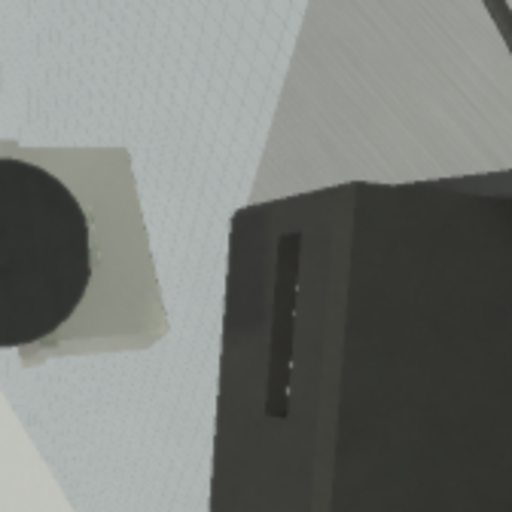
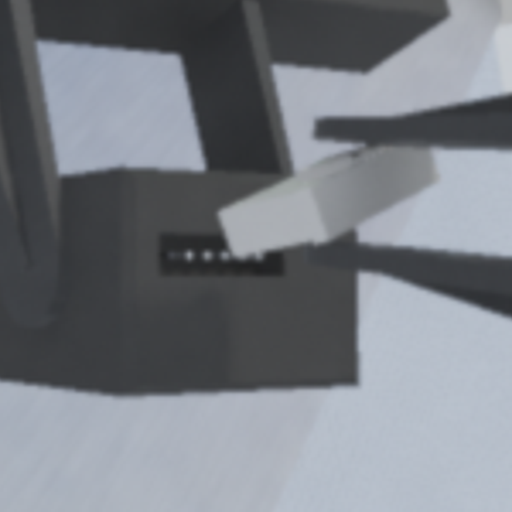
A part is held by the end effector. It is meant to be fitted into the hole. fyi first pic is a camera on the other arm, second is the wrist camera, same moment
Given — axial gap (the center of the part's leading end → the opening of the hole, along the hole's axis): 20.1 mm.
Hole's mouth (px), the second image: (222, 255)
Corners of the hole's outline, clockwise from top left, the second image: (158, 232), (283, 235), (284, 276), (158, 275)

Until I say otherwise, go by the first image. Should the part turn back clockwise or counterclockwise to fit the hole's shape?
clockwise
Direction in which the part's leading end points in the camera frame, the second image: [-0.58, 0.18, 0.79]

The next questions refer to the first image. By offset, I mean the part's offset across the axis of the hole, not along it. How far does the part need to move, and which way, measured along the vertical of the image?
7.1 mm toward the bottom

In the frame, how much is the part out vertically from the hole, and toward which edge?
7.1 mm, toward the top edge
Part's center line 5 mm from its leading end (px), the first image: (96, 250)
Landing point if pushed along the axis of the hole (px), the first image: (308, 264)
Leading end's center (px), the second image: (279, 208)
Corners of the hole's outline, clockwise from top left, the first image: (278, 235), (301, 231), (286, 418), (264, 415)
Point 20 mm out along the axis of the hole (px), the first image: (120, 312)
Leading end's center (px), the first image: (138, 248)

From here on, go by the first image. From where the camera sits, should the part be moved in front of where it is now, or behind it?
behind

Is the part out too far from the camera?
No
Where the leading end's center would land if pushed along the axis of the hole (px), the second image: (182, 216)
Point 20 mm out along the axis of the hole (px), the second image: (322, 251)

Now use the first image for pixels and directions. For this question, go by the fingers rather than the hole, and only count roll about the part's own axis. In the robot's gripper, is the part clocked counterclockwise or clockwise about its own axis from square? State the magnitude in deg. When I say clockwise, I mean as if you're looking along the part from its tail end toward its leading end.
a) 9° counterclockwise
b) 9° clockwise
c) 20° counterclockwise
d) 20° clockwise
c

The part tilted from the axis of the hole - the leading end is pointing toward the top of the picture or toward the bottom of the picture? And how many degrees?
8° up

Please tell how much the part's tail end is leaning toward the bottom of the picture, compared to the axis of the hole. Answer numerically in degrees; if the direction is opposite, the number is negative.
8
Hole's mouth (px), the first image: (282, 325)

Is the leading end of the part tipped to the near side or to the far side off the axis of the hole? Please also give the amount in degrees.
8° to the far side

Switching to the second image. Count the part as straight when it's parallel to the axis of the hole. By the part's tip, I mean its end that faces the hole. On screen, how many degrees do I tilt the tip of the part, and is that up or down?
7°, up
